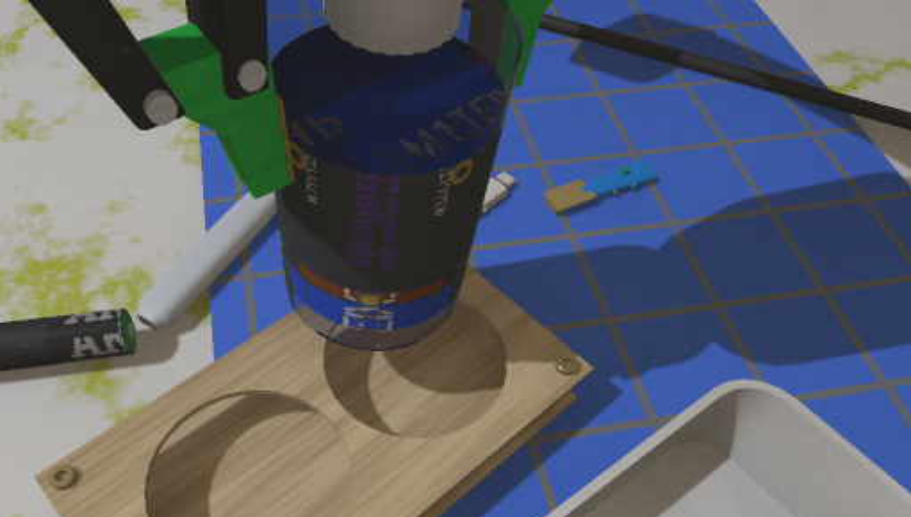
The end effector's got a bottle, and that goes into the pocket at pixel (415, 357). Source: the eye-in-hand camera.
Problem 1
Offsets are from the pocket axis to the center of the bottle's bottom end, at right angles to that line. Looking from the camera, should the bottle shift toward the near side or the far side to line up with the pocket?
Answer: Near side
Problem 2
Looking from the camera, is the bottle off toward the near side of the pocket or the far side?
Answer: Far side
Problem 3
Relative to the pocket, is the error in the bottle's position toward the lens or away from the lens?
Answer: Away from the lens
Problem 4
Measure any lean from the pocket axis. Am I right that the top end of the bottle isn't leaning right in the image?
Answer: No
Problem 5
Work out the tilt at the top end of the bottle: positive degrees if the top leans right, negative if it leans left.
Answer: +3°
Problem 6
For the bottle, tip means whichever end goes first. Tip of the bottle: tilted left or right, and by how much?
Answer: Left by 3°
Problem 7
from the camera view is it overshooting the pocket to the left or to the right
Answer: to the left
